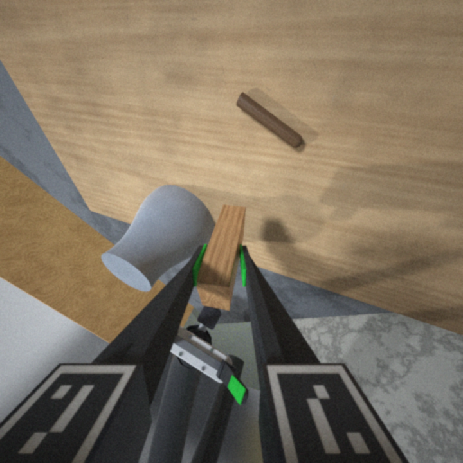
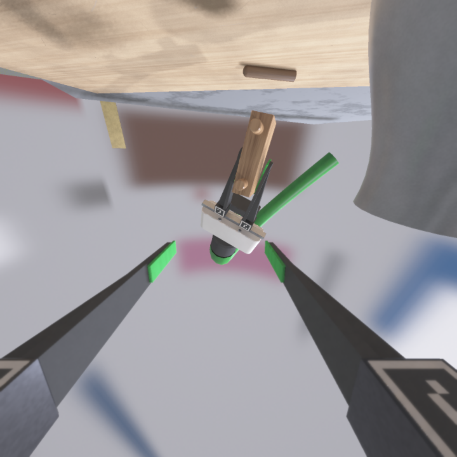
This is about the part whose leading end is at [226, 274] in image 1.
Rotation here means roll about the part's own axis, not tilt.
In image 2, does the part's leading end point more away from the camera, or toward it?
toward
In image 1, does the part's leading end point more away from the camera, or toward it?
away
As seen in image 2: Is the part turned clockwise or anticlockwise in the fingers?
anticlockwise
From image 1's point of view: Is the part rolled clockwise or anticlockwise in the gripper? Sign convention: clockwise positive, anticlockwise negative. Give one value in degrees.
11
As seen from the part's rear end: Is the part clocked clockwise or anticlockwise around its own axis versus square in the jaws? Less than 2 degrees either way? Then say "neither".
clockwise
